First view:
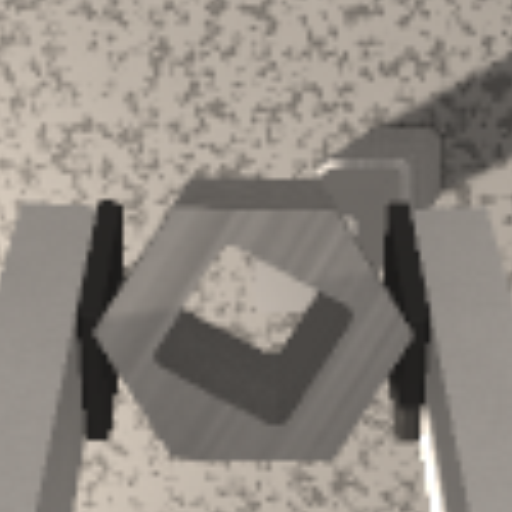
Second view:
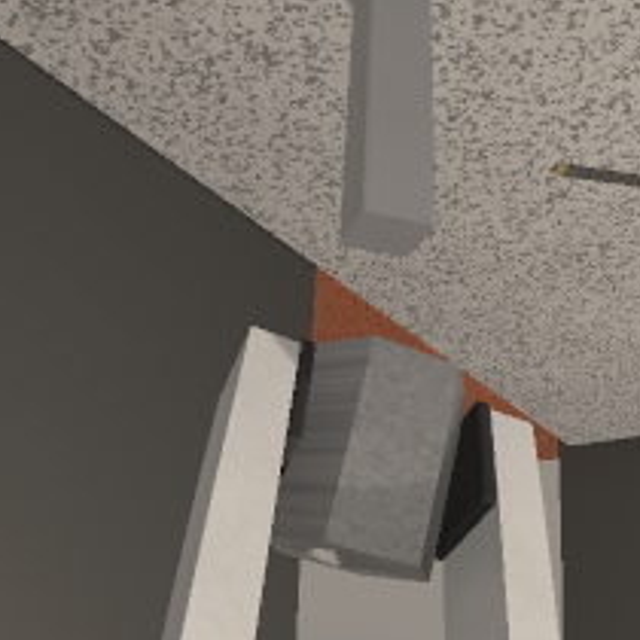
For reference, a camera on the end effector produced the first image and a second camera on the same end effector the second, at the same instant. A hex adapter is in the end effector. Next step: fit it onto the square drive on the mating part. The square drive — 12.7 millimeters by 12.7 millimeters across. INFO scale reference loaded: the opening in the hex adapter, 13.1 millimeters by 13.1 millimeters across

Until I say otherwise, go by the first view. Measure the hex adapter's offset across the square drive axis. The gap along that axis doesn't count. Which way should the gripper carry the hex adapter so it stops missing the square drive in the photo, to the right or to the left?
It should carry it to the right.

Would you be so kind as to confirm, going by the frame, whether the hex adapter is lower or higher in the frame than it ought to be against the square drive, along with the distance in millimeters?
Higher, 2 mm

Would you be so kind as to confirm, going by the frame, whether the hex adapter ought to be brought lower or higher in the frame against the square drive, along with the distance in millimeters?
Lower, 2 mm

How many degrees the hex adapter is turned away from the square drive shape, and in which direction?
30.0° clockwise

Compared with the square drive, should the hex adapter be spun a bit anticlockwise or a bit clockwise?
anticlockwise

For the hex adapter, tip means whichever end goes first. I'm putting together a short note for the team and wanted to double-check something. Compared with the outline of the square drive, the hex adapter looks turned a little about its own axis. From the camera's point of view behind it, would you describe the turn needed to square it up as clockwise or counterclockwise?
Counterclockwise

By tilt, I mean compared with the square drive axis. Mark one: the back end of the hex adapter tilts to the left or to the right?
right
